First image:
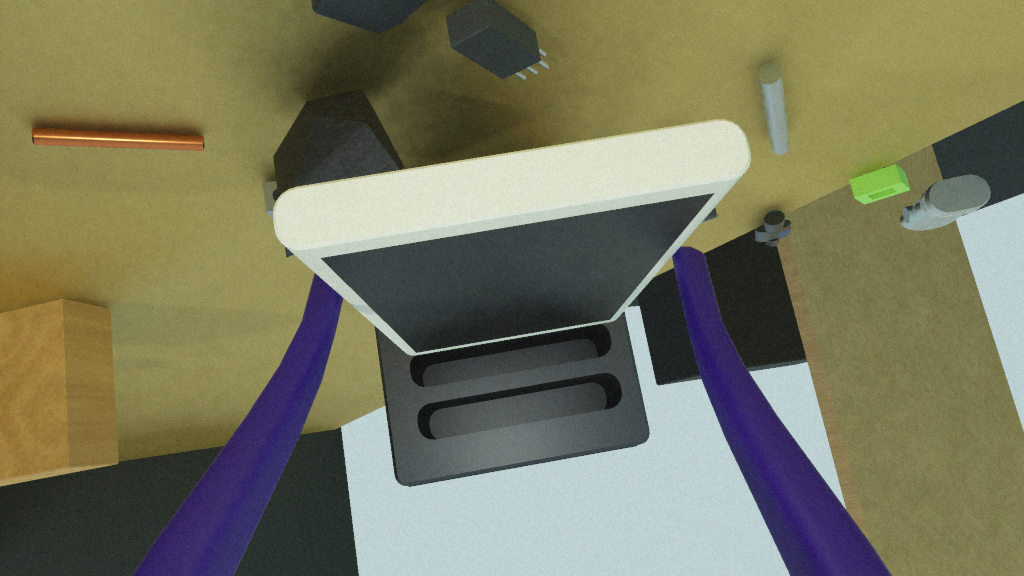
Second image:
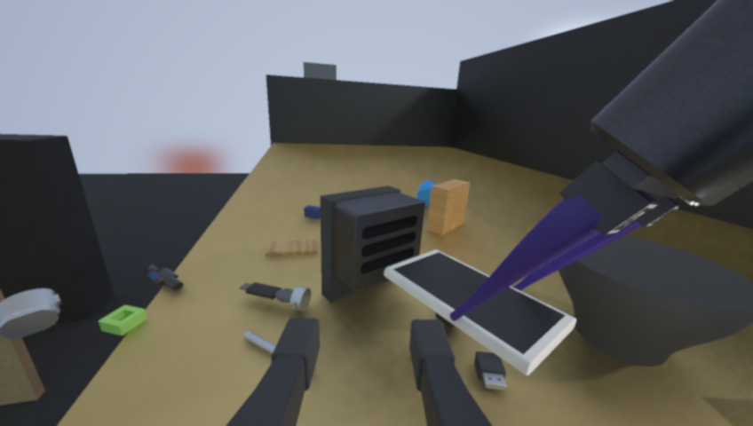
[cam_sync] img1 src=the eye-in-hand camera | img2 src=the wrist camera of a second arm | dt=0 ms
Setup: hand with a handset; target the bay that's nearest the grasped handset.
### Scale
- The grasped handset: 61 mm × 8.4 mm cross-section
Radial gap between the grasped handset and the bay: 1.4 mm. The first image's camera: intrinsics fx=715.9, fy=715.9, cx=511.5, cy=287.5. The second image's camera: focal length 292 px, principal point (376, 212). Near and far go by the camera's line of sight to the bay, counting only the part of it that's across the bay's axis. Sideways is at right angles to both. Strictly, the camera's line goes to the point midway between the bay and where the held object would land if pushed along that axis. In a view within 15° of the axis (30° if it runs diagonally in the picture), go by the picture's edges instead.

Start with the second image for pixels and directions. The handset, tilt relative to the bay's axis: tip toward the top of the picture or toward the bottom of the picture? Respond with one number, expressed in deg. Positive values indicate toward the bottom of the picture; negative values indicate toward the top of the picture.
0
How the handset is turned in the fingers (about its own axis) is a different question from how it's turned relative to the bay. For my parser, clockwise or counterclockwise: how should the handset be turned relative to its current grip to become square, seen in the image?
clockwise
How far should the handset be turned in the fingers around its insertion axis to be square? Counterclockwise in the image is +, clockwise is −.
-10°
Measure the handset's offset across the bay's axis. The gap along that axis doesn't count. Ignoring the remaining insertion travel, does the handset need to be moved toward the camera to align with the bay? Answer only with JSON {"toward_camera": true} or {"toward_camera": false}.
{"toward_camera": true}
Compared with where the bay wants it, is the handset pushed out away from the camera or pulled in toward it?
Pushed out
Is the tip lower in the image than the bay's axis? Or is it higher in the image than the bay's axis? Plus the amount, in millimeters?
4.3 mm lower
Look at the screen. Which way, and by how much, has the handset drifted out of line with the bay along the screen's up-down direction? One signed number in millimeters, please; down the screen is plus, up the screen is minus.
+4.3 mm
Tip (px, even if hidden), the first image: (511, 323)
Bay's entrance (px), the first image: (511, 354)
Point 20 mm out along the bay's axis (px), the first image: (511, 345)
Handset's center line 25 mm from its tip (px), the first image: (511, 307)
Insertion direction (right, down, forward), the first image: [-0.01, 0.22, 0.98]
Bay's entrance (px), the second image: (390, 243)
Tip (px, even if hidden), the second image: (412, 262)
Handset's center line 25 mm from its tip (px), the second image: (435, 275)
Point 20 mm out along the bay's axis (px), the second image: (406, 252)
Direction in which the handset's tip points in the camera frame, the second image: [-0.61, -0.29, 0.73]
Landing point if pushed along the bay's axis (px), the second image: (389, 248)
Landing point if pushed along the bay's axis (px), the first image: (510, 339)
